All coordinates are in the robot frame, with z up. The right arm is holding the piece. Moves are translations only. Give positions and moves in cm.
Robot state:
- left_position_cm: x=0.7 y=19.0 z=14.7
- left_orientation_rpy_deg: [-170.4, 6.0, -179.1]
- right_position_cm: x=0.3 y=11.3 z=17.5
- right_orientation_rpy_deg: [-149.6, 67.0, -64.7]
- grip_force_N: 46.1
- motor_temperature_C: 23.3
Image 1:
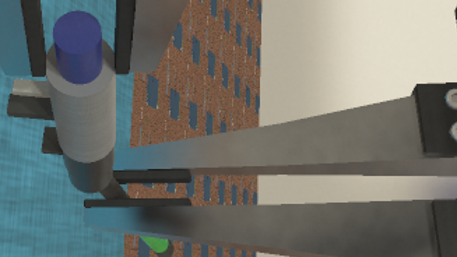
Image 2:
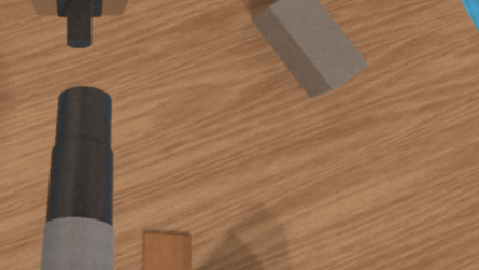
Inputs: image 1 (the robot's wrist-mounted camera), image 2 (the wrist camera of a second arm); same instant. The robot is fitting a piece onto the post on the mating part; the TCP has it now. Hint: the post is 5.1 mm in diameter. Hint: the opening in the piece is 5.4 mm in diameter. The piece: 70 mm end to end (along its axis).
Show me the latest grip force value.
46.1 N
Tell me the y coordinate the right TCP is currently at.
11.3 cm
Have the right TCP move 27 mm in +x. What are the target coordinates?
x=3.0 y=11.3 z=17.5
